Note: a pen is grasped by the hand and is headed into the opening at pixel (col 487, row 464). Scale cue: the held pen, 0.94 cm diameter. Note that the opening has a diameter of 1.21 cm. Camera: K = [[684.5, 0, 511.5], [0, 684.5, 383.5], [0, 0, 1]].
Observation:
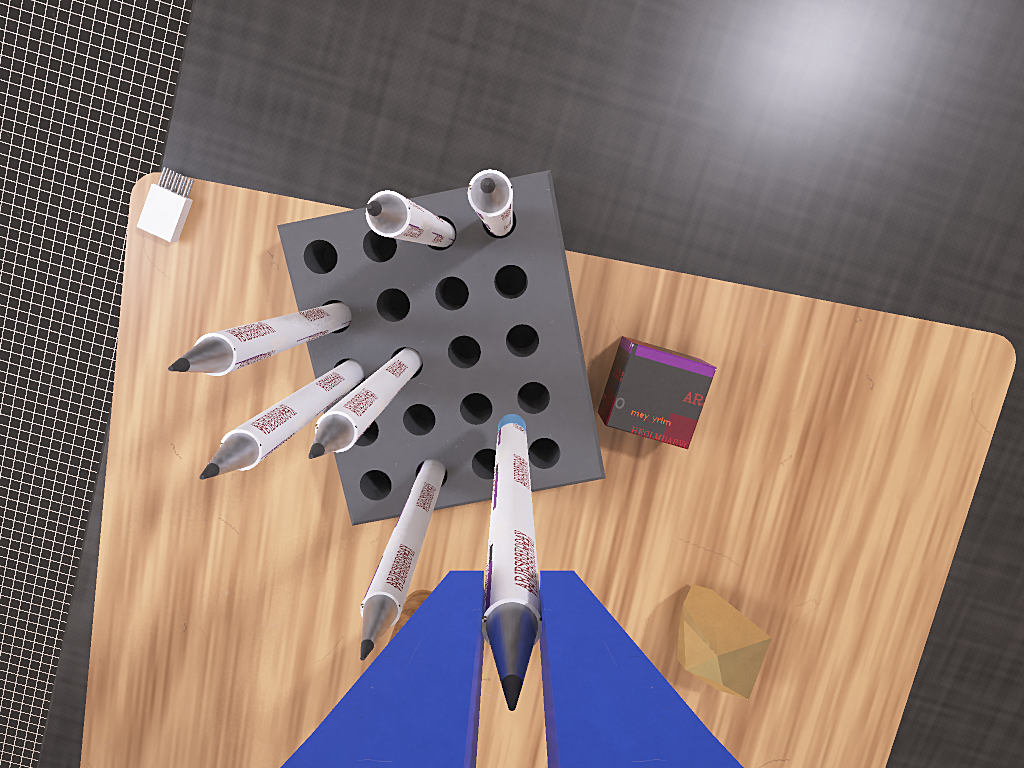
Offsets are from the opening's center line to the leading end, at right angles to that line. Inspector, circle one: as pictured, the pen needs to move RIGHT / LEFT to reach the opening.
Left
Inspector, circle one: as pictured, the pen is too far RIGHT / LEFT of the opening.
Right
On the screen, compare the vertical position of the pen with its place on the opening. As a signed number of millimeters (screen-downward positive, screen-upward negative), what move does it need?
+20.2 mm
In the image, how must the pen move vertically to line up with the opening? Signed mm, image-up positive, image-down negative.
-20.2 mm
